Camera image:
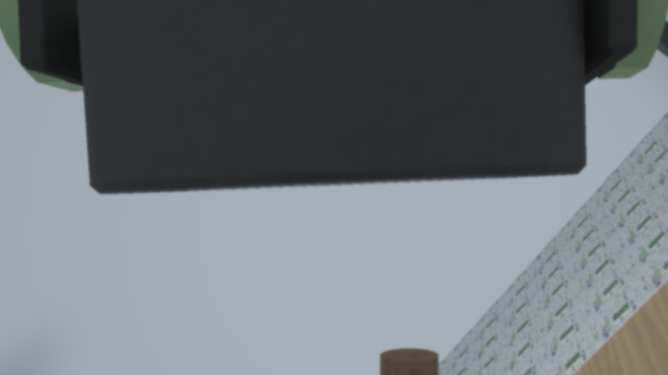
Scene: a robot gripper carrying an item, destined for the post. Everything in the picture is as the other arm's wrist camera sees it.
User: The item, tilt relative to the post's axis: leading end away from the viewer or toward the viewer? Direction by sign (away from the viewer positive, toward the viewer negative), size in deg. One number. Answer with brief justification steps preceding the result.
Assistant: If it were straight, the item would be seen about 90° from end-on
It's seen about 90° from end-on
Its rear end leans 90 - 90 = 0°
So: 0

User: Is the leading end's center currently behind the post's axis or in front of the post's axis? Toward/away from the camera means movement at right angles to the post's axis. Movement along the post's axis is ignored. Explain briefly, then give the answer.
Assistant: Leading end at [343, 184], post at [409, 354]
Gap along the axis ≈ 16.1 mm
Pushed straight on, it lands at [345, 341]
Its miss has a component of 14.6 px away from the viewer
Scale that way ≈ 2.33 px/mm
Offset = 14.6 / 2.33 = 6.3 mm
So: behind

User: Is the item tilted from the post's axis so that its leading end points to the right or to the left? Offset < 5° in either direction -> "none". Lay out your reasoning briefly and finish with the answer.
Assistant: Leading end at [343, 184]
10 mm back along its center line: [338, 85]
If it were straight, that would be at [342, 85]
The difference has a component of 3.1 px to the left
At about 9.96 px/mm, that's 3.1 / 9.96 = 0.3 mm
Its rear end leans asin(0.3 / 10) = 2° that way, so its leading end points to the right
So: none

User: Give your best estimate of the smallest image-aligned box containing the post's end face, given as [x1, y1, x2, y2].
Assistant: [380, 348, 438, 362]

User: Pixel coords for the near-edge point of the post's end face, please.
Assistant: [410, 362]

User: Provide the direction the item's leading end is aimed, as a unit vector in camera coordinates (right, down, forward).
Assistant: [0.04, 1.00, 0.06]

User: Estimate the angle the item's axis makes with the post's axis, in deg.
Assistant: 2°
